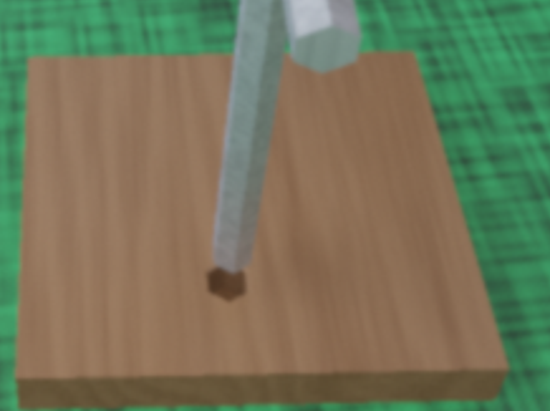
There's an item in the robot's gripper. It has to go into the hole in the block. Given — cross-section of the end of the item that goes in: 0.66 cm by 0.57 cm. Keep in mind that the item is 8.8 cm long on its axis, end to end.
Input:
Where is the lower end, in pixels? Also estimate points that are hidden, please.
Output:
[231, 256]
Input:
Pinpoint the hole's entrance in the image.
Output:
[227, 280]
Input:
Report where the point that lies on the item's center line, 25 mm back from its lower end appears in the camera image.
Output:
[244, 162]
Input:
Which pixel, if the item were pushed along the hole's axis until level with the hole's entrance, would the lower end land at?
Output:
[227, 284]
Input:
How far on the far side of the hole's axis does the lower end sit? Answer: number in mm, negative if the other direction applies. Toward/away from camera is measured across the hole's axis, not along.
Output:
-0.6
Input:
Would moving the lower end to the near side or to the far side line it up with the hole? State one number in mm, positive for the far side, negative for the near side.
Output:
0.6
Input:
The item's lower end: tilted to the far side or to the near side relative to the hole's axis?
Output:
Far side
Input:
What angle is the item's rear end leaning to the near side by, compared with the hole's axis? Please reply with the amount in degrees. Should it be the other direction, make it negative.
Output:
2.2
